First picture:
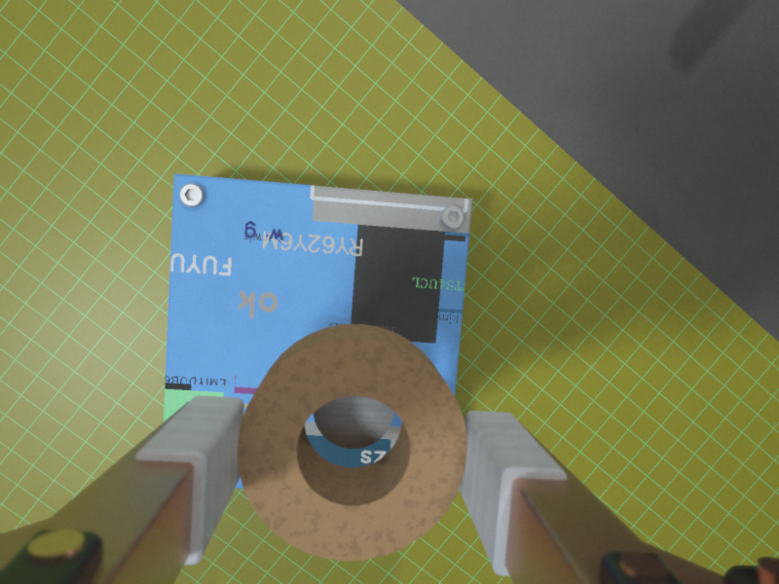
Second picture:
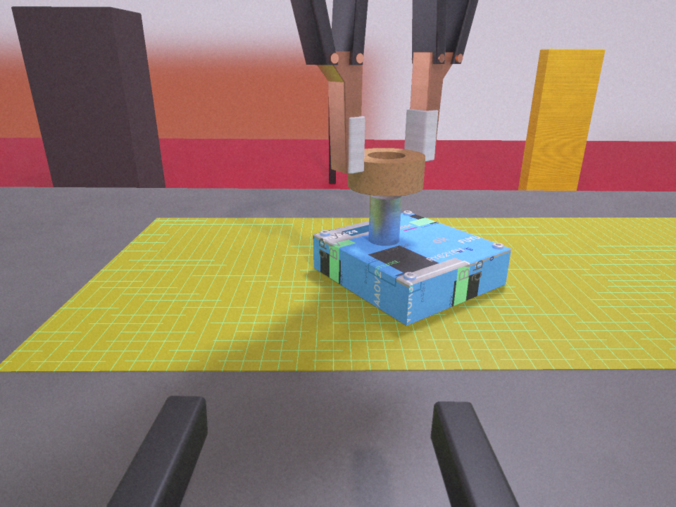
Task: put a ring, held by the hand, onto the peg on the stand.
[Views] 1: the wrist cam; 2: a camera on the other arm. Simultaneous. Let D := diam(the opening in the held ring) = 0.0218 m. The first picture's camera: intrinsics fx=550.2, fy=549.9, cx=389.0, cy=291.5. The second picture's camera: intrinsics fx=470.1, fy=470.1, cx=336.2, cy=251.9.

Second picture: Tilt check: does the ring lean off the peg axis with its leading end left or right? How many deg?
Right, 0.3°

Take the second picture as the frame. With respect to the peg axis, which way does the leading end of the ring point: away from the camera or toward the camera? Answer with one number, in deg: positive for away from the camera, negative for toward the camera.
0.3

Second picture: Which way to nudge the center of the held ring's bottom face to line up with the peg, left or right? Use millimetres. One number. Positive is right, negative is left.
0.6

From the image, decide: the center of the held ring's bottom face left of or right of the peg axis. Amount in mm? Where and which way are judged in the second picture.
Left, 0.6 mm

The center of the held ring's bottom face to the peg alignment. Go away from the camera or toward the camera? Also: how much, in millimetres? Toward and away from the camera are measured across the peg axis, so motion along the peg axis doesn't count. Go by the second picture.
Toward, 0.7 mm

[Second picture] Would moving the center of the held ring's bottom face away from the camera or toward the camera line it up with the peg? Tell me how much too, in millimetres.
Toward, 0.7 mm

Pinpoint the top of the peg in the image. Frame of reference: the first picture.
[353, 409]

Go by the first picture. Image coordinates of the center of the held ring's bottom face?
[353, 420]

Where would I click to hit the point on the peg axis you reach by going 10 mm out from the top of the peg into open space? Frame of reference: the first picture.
[353, 423]

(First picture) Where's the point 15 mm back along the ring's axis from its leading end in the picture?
[353, 445]

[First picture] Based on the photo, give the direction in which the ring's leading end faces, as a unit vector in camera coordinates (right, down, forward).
[-0.07, -0.09, 0.99]

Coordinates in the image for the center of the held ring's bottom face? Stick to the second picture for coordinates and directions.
[385, 186]

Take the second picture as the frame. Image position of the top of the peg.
[385, 195]

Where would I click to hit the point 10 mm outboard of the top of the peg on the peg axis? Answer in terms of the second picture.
[386, 178]

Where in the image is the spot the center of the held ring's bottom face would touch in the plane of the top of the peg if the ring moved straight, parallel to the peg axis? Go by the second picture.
[384, 194]

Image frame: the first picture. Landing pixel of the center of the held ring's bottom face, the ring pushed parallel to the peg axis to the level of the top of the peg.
[353, 413]

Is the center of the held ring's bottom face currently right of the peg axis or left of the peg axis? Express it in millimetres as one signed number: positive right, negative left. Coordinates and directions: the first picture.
-0.1
